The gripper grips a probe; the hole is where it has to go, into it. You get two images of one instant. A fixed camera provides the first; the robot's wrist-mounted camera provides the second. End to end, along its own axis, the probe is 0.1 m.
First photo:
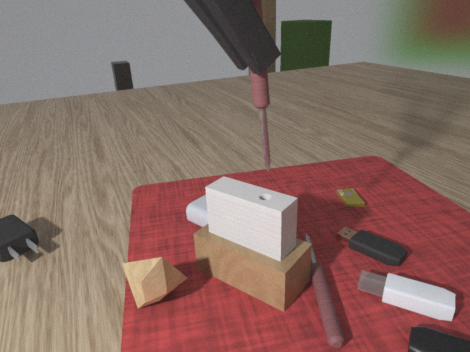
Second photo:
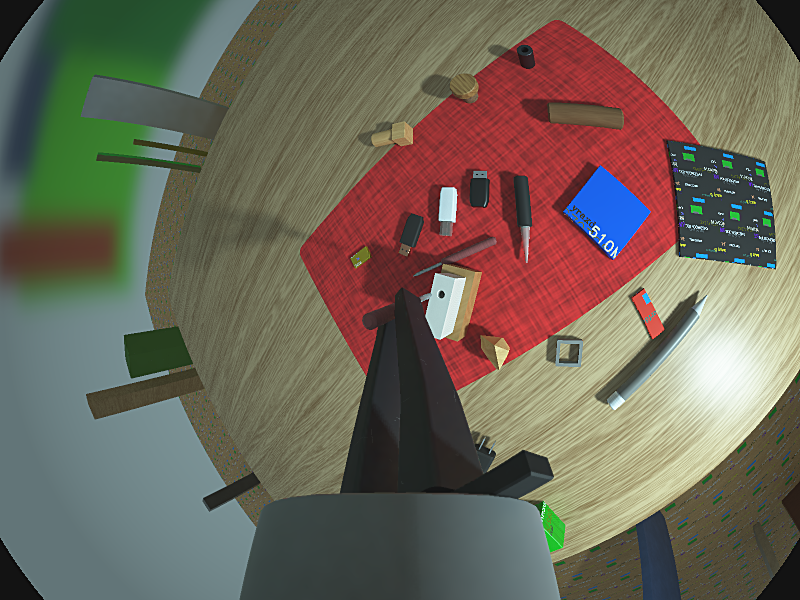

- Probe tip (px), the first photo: (268, 171)
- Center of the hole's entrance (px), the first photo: (265, 197)
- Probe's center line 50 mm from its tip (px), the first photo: (259, 83)
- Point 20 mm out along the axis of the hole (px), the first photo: (265, 165)
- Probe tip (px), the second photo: (431, 294)
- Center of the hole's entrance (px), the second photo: (440, 294)
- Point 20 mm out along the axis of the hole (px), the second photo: (431, 296)
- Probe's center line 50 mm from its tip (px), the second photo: (407, 305)
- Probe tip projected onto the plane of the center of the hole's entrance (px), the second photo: (439, 292)
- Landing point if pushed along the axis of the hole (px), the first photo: (267, 196)
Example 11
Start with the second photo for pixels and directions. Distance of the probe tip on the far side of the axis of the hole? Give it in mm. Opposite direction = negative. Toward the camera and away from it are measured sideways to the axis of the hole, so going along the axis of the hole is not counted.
1.2
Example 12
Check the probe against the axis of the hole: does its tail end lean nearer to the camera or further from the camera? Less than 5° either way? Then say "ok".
ok
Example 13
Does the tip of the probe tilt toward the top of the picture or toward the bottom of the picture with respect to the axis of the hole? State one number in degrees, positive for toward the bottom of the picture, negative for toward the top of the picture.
-4
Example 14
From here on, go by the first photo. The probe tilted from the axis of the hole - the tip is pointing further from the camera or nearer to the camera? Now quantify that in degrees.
Further, 3°
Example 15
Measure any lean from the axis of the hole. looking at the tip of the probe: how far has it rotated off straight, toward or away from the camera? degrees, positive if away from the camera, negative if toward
+3°
